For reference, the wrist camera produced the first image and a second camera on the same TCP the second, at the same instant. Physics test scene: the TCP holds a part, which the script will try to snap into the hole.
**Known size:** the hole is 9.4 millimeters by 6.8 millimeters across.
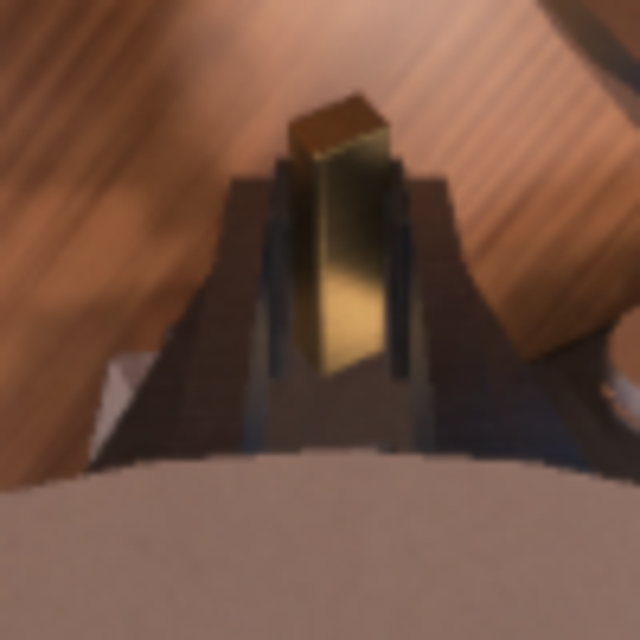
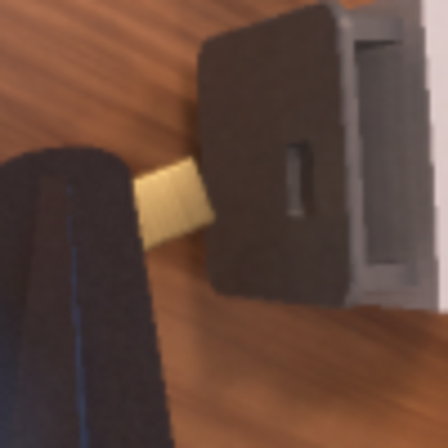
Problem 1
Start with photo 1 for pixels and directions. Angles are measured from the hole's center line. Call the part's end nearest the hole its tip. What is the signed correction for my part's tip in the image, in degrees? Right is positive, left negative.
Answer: -11°

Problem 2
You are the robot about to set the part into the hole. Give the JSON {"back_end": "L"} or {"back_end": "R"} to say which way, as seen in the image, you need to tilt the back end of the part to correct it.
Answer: {"back_end": "R"}

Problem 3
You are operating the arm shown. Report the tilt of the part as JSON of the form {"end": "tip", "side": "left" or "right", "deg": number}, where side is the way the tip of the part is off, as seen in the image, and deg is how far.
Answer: {"end": "tip", "side": "right", "deg": 11}

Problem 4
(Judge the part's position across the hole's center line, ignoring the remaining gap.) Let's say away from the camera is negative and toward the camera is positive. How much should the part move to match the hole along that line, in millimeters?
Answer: +8.7 mm

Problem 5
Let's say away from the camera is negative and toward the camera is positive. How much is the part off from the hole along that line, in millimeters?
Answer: -8.7 mm

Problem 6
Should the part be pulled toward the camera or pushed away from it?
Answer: pulled

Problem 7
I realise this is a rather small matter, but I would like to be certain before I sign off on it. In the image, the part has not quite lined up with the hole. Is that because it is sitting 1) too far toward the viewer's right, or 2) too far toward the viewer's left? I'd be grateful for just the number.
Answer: 2

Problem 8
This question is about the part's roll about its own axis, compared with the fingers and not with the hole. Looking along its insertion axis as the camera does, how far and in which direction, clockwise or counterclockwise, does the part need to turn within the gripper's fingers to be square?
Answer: It needs to turn 31° clockwise in the fingers.

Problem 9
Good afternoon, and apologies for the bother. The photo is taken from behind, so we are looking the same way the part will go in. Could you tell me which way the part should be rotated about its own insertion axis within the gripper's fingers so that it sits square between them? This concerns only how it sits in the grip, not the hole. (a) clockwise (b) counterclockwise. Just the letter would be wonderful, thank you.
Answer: a

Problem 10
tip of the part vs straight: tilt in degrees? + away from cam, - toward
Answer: +14°

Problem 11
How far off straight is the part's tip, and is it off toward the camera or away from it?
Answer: 14°, away from the camera

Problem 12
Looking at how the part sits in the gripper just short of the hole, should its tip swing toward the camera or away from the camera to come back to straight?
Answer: Its tip should swing 14° toward the camera.
